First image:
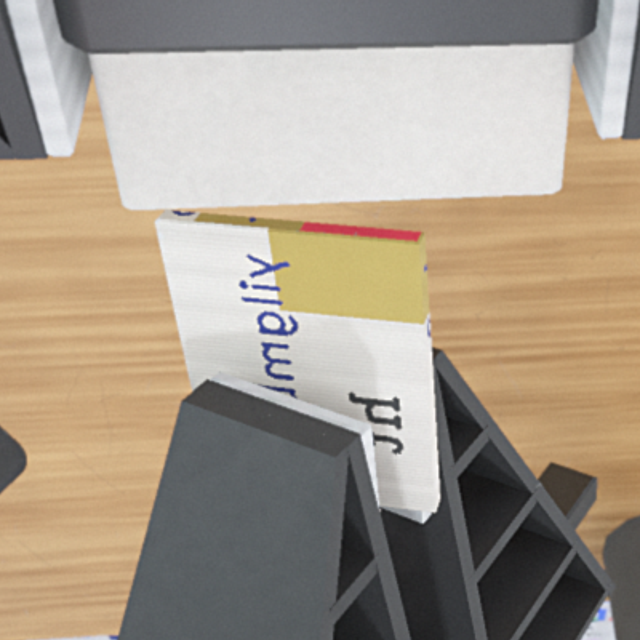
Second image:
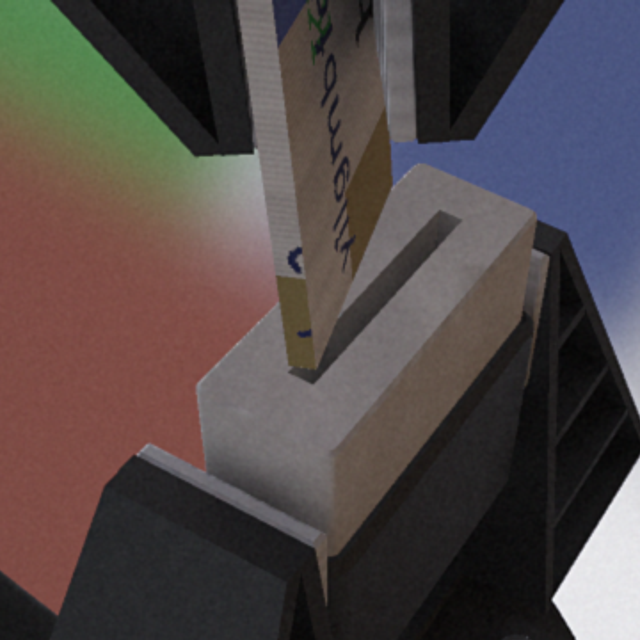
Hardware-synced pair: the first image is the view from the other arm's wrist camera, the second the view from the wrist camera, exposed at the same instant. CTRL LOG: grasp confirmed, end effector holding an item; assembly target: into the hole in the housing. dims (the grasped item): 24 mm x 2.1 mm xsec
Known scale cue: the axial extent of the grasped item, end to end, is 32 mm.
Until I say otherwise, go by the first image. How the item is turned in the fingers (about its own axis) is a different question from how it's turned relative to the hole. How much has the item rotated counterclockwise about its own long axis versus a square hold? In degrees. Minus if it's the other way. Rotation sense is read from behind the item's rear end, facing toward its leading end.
-18
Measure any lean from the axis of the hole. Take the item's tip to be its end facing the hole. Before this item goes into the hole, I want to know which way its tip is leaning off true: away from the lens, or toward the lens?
Away from the lens
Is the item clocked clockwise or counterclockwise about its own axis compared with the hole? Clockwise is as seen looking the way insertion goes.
Counterclockwise
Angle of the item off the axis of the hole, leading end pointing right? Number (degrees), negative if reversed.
-2
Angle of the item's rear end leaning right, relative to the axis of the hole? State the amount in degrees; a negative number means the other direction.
2
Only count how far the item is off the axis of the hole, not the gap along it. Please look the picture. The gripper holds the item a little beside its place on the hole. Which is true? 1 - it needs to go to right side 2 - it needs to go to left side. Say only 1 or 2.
1
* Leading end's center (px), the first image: (288, 225)
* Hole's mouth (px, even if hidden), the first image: (345, 159)
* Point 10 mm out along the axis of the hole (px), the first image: (351, 253)
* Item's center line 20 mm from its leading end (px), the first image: (313, 403)
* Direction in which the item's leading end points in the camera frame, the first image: [0.00, -0.79, -0.61]
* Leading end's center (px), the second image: (345, 270)
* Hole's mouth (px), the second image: (380, 291)
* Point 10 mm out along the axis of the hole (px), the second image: (384, 200)
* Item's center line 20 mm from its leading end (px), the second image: (323, 37)
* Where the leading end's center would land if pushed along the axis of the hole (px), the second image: (344, 326)
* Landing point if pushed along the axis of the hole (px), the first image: (281, 163)
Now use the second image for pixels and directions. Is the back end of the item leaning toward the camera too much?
No
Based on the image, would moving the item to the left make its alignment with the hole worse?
Yes
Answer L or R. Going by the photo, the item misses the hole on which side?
L
